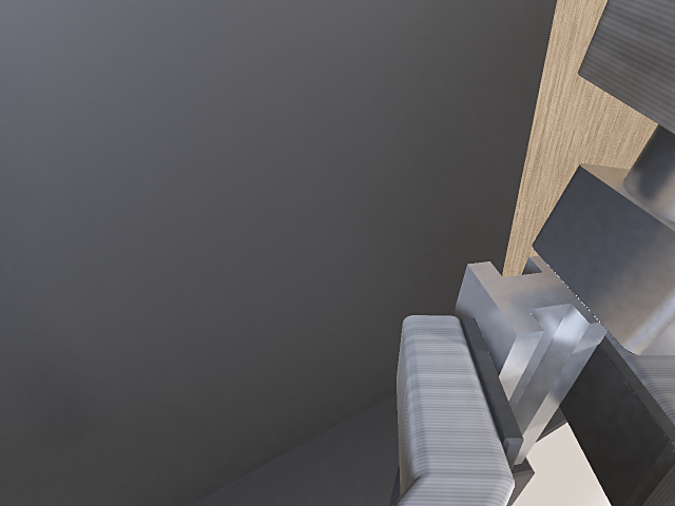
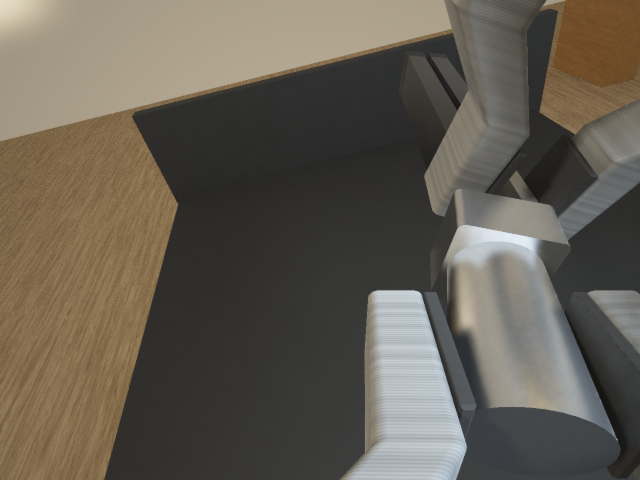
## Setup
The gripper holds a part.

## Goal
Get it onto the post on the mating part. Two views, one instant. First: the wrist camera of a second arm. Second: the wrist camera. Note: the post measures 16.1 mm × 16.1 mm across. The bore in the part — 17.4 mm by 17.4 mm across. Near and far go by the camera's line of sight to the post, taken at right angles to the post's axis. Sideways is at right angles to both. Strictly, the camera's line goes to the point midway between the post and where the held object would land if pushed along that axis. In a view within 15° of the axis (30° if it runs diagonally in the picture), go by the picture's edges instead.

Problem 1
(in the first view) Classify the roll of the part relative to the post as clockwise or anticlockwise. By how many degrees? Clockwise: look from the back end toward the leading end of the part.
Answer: Clockwise, 2 degrees

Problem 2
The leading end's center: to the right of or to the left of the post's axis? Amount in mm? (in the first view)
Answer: Right, 12 mm

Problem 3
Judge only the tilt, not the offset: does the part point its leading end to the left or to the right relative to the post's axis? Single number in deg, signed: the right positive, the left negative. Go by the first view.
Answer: -6

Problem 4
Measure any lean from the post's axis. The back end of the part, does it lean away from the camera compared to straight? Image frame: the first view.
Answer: Yes

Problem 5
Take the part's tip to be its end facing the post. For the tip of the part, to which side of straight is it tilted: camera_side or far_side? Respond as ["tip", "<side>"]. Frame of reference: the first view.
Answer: ["tip", "camera_side"]

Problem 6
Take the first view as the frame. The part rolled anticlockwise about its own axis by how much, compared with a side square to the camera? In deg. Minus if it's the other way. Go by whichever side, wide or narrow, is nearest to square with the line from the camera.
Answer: -31

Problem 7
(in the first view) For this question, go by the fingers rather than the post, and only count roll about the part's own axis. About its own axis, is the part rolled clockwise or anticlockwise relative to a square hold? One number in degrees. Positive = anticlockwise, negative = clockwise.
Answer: -6

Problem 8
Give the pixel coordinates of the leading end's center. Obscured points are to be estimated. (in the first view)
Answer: (633, 293)

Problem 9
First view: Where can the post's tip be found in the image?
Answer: (535, 289)

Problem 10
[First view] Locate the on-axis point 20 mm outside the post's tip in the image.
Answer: (585, 178)

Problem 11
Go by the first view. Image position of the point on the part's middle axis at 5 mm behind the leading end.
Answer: (655, 267)

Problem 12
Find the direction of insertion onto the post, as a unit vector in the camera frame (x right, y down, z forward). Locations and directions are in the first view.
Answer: [-0.02, 0.79, 0.62]

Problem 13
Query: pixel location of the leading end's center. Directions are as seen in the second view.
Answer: (486, 233)

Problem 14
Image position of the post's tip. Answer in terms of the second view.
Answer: (510, 245)

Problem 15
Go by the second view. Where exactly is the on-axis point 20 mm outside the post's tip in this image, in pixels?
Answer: (540, 303)

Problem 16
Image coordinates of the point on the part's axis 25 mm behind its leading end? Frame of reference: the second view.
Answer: (501, 310)

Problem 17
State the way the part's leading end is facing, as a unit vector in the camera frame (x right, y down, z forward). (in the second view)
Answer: [0.21, -0.63, 0.75]

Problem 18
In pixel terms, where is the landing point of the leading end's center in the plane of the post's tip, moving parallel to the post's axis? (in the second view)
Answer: (482, 223)

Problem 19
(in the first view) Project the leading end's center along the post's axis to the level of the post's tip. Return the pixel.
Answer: (621, 312)

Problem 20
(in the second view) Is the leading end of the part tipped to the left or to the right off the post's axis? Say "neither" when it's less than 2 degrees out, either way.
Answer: Right

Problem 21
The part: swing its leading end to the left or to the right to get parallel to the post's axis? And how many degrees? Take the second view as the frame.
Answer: Left, 8 degrees
